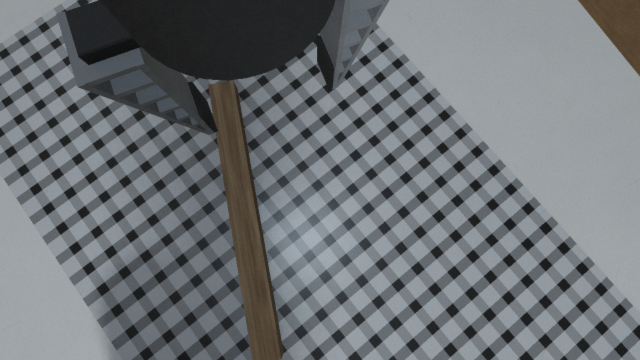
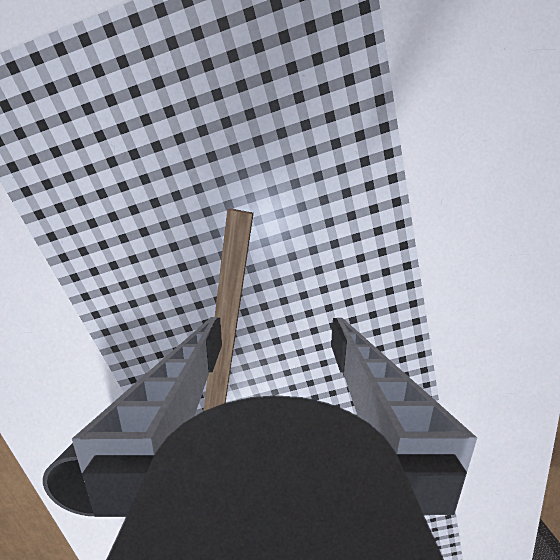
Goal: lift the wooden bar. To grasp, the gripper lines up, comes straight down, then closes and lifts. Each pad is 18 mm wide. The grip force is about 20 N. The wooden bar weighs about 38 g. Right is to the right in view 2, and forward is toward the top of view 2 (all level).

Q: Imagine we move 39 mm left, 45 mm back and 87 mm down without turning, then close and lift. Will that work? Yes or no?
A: Yes
